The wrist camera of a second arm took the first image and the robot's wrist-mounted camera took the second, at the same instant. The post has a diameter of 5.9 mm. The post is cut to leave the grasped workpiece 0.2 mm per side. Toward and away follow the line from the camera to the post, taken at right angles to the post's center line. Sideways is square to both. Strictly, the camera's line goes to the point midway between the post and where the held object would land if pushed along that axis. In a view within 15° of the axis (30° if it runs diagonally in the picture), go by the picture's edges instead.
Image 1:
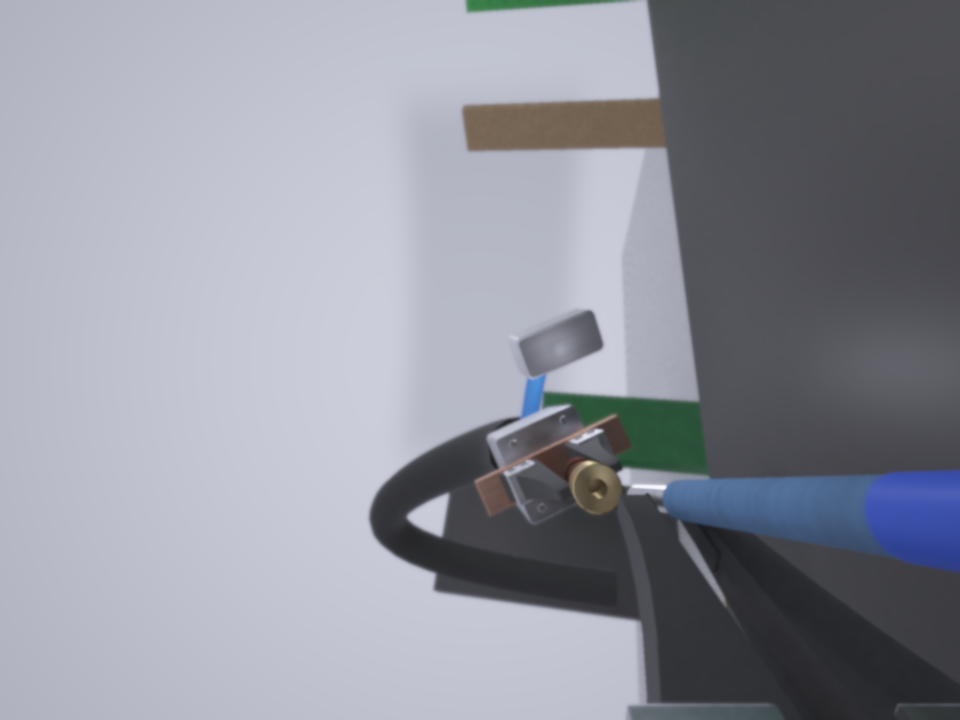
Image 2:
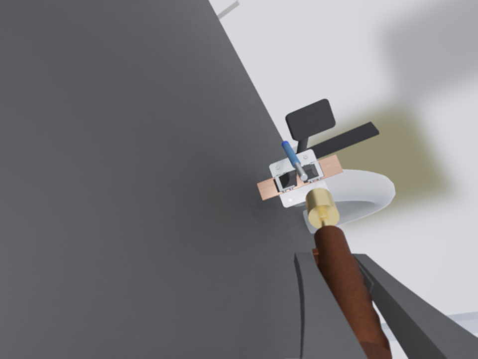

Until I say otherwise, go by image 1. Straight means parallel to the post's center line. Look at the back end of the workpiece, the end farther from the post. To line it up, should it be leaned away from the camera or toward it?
Toward it

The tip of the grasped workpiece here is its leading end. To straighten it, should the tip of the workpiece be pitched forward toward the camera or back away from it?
The tip should be pitched back away from the camera.

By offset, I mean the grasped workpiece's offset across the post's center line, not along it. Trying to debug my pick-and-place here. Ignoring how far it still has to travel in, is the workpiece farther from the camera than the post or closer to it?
Closer

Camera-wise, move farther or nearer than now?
Farther

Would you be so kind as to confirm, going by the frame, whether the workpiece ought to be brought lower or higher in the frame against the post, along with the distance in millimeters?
Lower, 2 mm

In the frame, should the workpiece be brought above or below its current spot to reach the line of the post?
Below

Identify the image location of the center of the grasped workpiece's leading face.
[597, 488]

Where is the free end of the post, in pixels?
[637, 496]

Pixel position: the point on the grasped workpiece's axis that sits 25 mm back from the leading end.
[590, 482]

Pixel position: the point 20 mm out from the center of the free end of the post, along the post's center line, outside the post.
[615, 495]

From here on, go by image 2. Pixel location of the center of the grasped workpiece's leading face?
[318, 198]

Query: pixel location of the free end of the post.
[303, 177]

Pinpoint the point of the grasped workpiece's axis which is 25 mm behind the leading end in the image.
[324, 221]

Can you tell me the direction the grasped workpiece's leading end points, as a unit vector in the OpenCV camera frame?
[0.18, -0.43, 0.89]

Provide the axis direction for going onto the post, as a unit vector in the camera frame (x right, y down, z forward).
[0.02, -0.45, 0.89]

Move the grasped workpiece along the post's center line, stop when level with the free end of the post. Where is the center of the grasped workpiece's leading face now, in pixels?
[305, 175]

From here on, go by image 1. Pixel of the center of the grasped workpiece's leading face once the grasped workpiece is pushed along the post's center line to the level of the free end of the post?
[631, 489]
